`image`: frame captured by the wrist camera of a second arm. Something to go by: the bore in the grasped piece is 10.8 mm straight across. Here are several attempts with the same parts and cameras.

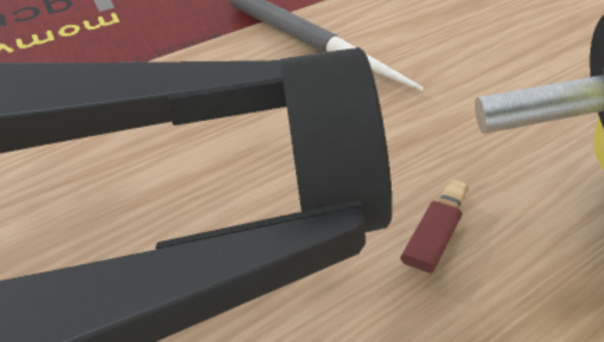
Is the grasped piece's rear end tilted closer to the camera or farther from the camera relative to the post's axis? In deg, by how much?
0.0°
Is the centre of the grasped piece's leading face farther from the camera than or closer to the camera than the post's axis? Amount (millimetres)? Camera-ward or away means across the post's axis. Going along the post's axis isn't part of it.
0 mm
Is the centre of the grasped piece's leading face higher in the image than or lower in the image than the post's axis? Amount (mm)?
0 mm

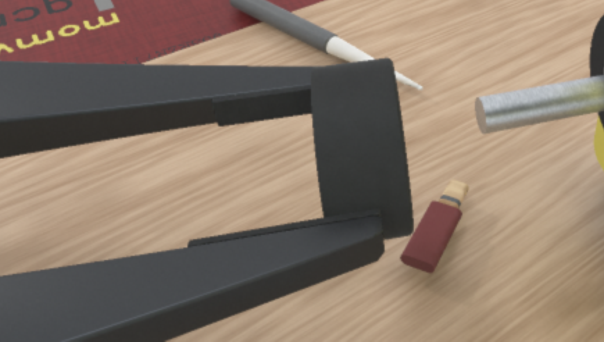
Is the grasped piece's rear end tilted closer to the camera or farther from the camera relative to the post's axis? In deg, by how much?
6.6° farther
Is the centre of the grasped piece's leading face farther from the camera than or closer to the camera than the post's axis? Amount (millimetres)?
3 mm farther
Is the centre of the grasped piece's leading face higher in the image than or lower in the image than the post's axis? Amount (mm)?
3 mm lower

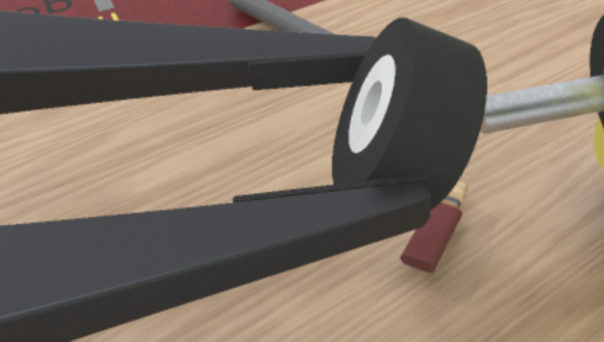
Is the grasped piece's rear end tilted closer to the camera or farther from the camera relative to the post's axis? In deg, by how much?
15.0° closer
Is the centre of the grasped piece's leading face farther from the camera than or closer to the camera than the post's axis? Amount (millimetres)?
1 mm closer
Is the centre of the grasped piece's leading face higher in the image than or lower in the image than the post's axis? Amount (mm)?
1 mm lower

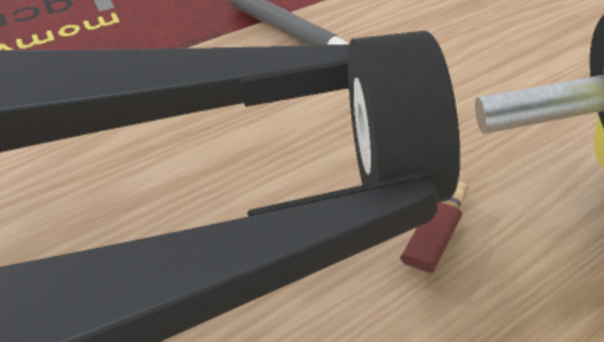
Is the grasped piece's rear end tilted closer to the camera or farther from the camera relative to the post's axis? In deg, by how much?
1.4° closer
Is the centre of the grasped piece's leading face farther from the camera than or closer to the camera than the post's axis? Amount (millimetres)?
5 mm farther
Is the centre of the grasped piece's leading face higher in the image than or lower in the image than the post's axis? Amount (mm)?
2 mm higher

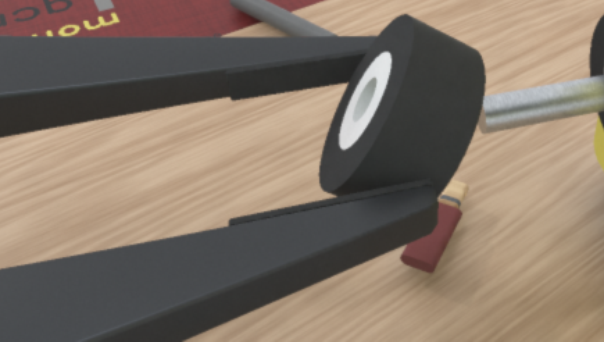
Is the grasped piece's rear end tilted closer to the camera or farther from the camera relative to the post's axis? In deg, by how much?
13.7° closer
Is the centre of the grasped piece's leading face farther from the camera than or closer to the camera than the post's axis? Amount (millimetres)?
7 mm closer
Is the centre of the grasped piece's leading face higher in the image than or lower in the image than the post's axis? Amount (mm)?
2 mm lower

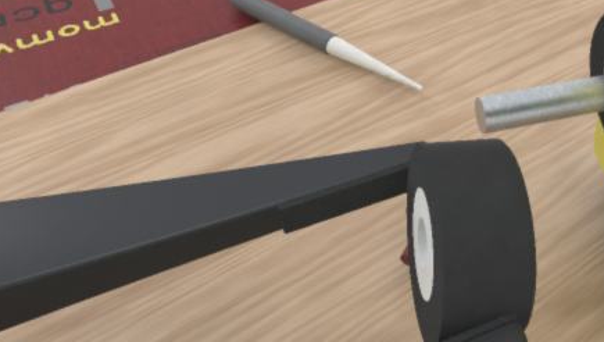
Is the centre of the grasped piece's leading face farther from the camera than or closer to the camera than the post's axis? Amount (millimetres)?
11 mm closer
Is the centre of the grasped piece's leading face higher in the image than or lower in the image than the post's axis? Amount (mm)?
28 mm lower

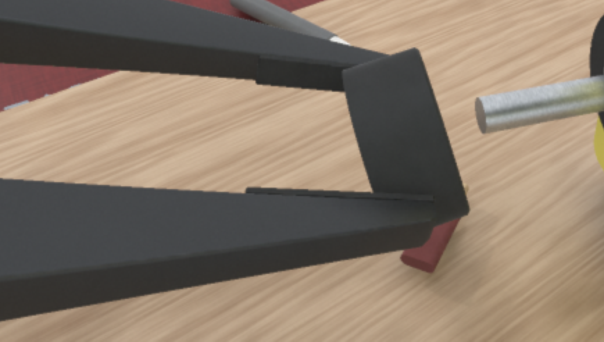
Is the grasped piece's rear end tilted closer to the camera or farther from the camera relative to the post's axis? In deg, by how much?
10.6° farther
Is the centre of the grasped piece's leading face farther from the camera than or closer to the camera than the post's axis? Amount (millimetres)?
2 mm farther
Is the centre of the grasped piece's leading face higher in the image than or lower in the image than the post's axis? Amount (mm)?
1 mm lower
